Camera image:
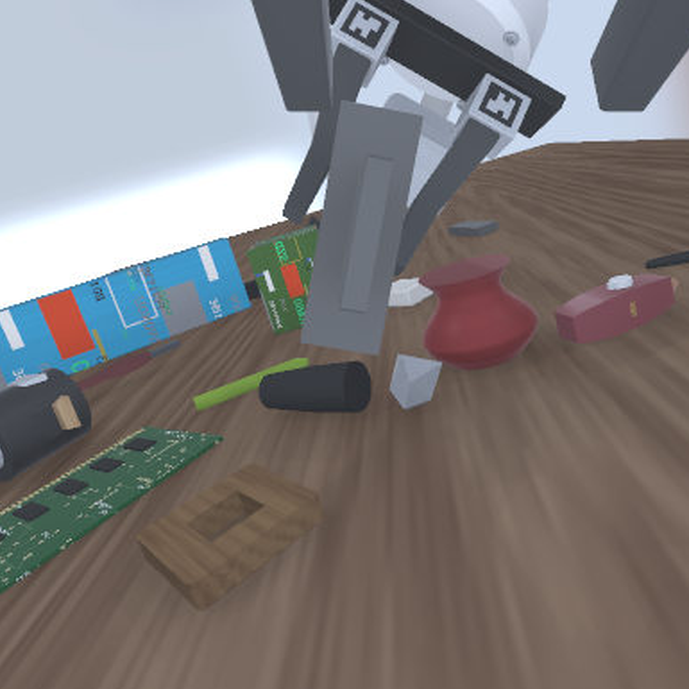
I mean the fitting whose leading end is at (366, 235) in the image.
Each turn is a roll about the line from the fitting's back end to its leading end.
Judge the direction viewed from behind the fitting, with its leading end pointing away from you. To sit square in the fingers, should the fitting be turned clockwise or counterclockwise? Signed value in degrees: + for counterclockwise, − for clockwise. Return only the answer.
+18

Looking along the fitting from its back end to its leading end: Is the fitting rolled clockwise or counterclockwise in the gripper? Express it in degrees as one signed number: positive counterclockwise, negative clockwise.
-18

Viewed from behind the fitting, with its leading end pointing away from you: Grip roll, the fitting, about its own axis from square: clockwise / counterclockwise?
clockwise
